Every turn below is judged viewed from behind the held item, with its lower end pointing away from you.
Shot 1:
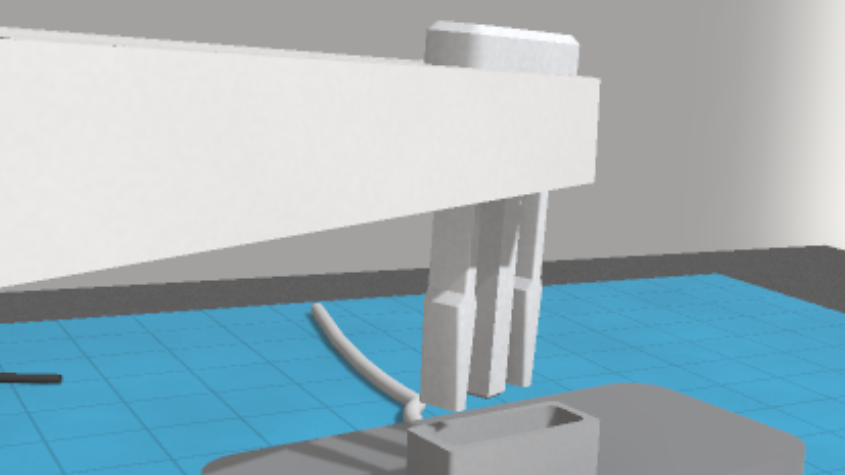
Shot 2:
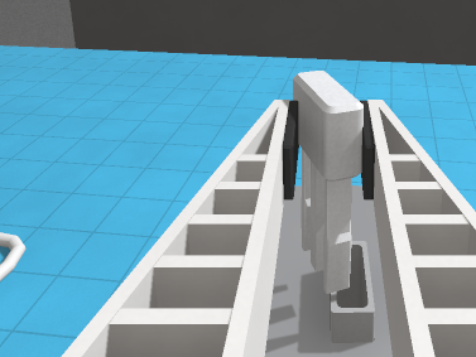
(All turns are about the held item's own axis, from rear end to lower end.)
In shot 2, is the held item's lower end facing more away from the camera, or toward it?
Away

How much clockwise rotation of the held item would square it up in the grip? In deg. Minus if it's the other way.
+22

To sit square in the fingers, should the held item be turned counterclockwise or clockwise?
Clockwise
